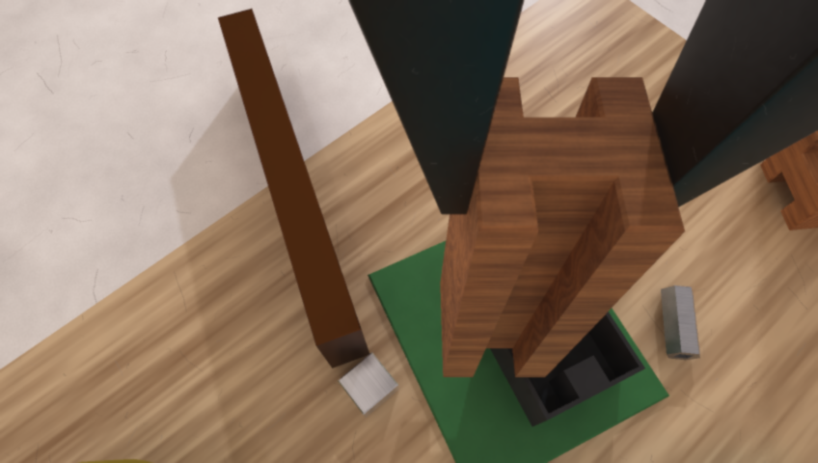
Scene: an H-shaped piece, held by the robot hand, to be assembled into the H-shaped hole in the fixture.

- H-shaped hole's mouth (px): x=565, y=341
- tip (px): x=490, y=328
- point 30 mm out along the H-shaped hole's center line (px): x=586, y=323
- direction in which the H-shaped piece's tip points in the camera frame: [0.00, 0.47, 0.88]
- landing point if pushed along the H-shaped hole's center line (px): x=489, y=329
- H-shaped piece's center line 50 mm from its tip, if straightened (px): x=509, y=292
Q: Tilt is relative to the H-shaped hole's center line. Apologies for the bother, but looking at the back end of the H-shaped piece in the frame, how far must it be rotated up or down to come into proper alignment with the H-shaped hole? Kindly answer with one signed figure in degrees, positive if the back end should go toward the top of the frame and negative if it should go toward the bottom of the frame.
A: -3°
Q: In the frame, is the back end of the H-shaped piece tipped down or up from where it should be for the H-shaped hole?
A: up
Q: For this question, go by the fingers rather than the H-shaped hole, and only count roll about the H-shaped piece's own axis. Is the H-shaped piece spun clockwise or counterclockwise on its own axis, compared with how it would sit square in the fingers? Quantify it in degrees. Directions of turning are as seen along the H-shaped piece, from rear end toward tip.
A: 0°
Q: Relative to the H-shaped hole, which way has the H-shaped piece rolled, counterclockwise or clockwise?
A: clockwise
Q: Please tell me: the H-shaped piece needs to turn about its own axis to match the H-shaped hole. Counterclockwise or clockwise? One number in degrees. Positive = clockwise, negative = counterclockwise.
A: -25
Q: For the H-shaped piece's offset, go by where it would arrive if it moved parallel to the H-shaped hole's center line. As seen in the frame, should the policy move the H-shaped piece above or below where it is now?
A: Below
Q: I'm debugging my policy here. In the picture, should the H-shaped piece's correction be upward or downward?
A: Downward
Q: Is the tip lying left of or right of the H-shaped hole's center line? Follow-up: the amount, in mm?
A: left, 32.4 mm
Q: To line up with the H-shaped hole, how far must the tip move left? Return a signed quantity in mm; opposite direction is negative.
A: -32.4
